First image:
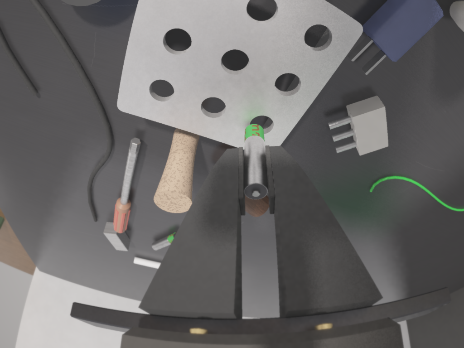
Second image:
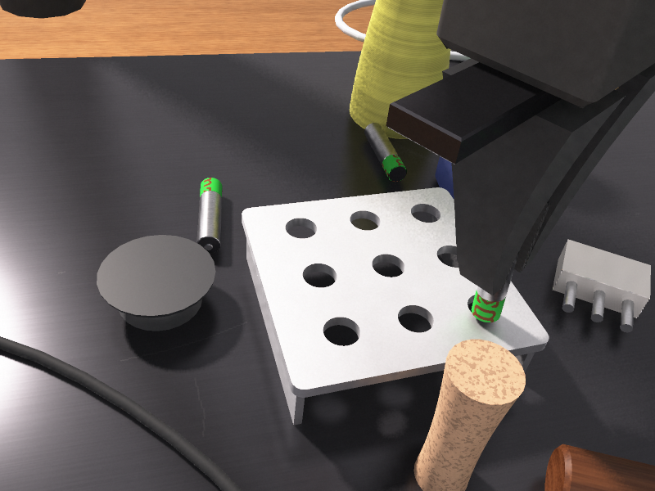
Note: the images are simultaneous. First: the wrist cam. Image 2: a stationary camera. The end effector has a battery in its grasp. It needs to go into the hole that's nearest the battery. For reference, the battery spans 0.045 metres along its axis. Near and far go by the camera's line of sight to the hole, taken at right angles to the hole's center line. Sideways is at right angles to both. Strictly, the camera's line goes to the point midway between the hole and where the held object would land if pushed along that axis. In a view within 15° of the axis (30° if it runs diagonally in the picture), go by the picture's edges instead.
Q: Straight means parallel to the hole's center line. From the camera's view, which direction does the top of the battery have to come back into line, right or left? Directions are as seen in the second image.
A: Right
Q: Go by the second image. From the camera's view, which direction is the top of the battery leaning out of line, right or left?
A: Left
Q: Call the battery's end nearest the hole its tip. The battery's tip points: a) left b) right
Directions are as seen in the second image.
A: b
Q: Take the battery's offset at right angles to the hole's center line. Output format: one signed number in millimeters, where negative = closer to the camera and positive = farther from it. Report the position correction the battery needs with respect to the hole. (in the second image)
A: 5
